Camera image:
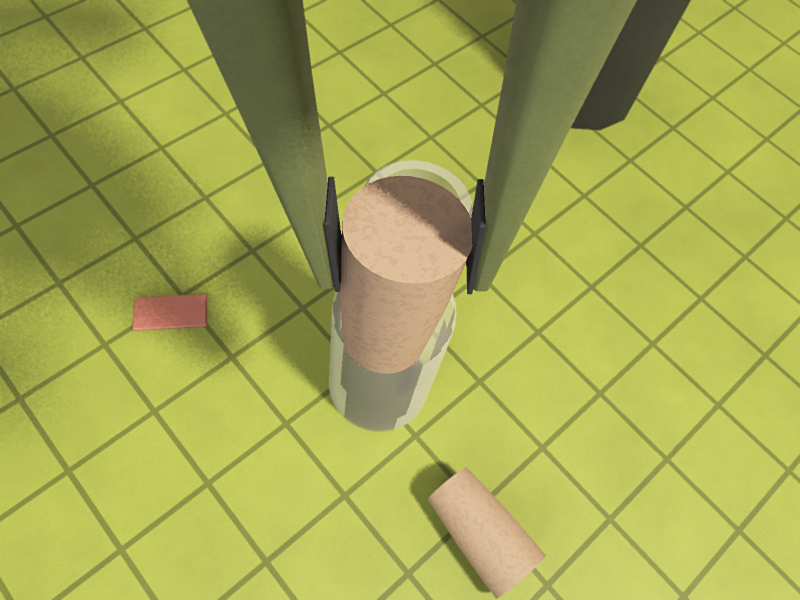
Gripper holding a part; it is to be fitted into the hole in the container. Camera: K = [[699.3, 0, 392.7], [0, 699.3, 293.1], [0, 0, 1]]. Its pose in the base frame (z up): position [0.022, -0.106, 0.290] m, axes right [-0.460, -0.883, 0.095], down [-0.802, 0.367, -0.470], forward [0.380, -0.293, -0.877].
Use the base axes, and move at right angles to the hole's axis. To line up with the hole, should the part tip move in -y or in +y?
-y
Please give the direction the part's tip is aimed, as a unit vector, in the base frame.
[-0.04, 0.04, -1.00]
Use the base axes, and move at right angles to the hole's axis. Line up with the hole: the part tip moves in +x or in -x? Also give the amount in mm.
31.8 mm +x
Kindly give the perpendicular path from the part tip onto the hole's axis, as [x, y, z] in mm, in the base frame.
[31.8, -26.7, 0.0]
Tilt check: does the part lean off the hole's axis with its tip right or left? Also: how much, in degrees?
1° left
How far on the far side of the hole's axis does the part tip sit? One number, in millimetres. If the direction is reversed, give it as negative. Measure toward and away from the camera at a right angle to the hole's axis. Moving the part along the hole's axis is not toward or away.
-41.5
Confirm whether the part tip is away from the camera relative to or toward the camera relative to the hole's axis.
toward
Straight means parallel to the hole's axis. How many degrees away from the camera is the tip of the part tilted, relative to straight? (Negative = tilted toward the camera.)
-3°
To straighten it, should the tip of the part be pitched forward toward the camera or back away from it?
The tip should be pitched back away from the camera.
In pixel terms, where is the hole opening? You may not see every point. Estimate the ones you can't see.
[417, 204]
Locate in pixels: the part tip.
[384, 335]
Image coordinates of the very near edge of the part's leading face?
[376, 372]
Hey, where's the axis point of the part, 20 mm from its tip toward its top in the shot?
[393, 292]
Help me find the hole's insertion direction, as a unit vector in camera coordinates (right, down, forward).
[-0.10, 0.47, 0.88]
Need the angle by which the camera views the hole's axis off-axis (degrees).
36
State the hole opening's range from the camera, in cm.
19.1 cm
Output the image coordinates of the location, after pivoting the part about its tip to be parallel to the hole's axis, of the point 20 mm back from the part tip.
[392, 296]
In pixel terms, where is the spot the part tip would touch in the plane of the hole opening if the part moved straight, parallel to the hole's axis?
[383, 339]
